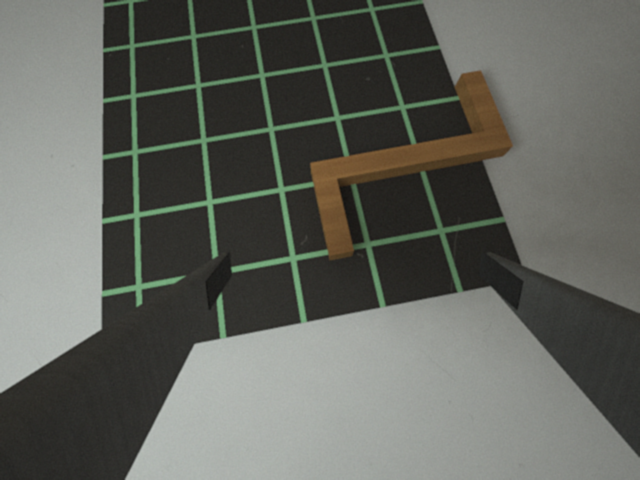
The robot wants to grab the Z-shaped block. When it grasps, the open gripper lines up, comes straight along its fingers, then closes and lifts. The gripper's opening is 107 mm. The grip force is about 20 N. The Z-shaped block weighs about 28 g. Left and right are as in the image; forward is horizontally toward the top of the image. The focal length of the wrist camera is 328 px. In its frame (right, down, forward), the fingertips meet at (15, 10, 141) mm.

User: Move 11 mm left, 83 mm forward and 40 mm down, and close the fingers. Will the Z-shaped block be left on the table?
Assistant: Yes.
